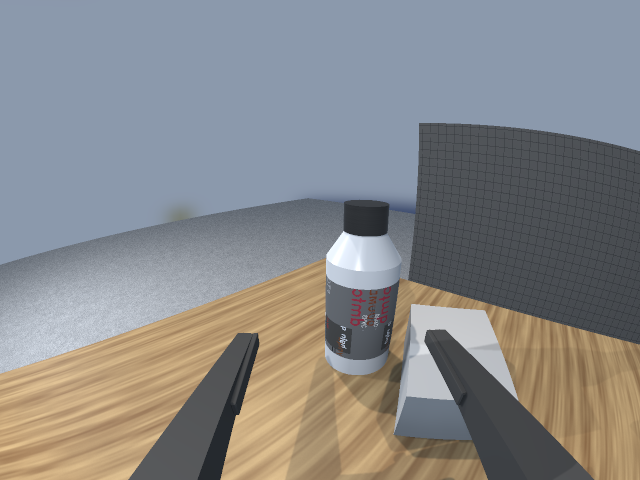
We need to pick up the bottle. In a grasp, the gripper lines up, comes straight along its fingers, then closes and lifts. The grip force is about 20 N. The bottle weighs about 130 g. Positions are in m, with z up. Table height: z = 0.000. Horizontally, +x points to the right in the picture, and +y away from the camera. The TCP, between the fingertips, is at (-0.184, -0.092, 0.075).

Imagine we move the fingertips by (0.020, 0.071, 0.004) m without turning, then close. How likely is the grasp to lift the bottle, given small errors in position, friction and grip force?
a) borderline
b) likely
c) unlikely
b

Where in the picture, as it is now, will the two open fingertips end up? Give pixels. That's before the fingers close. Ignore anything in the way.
(313, 263) and (417, 262)

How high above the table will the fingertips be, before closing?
0.079 m
